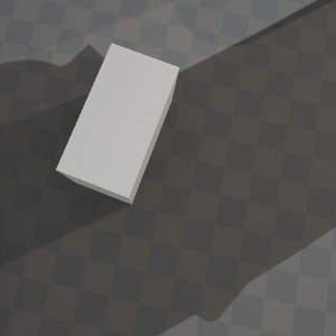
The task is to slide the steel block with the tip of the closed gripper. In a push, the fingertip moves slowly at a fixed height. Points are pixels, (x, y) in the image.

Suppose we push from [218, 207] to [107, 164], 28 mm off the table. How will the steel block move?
It slides, and turns clockwise by about 35° (seen from above).

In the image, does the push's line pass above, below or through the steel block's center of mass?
Below it

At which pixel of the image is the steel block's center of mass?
[122, 130]

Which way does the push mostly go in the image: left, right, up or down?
left
